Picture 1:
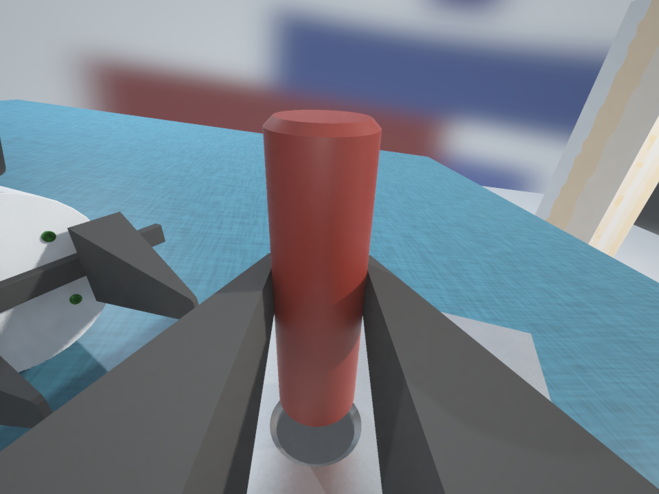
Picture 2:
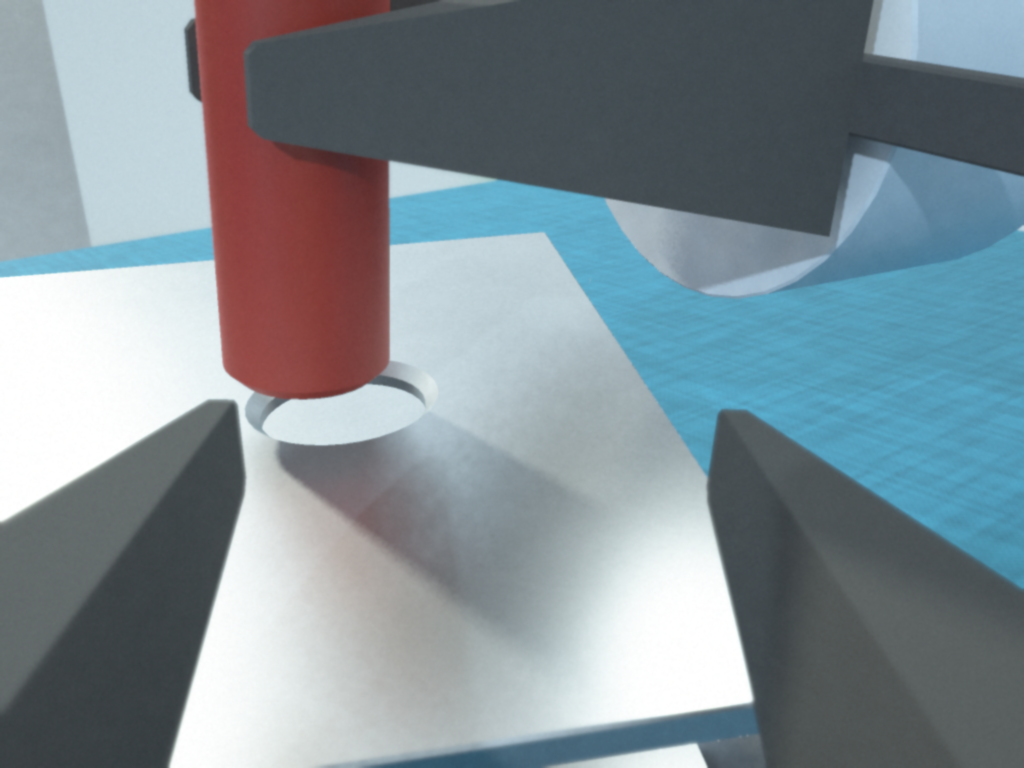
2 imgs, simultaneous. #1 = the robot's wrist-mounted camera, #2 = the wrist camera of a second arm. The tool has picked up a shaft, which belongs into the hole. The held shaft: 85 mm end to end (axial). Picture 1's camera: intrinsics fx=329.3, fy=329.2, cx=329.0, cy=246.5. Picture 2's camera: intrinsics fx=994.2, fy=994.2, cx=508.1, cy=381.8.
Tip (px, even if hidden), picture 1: [317, 395]
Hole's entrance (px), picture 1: [316, 420]
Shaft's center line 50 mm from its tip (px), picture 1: [319, 263]
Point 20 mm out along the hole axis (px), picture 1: [318, 373]
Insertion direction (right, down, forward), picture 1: [-0.06, 0.91, 0.40]
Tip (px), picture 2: [307, 370]
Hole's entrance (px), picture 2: [342, 397]
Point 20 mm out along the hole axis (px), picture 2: [327, 272]
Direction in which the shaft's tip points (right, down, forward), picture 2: [-0.05, 0.91, 0.41]
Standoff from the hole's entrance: 5.9 mm
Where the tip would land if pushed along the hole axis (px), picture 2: [312, 406]
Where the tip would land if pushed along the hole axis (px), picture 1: [316, 408]
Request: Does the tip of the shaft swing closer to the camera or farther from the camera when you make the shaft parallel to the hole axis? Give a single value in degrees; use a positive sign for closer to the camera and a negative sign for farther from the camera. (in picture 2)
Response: -0.1
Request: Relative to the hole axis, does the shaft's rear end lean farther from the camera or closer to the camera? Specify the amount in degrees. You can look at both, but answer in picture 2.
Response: Farther, 0.1°
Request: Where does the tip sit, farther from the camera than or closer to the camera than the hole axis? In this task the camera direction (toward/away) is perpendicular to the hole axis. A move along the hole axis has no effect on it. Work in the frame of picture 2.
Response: Closer
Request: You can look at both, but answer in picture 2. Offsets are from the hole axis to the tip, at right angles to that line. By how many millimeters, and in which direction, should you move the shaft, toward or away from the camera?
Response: 1.5 mm away from the camera
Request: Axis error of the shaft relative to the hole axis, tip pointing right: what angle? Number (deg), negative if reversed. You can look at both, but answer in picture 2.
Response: -5.0
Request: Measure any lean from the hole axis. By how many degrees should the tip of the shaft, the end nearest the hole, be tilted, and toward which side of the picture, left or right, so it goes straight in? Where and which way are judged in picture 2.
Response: 5.0° to the right
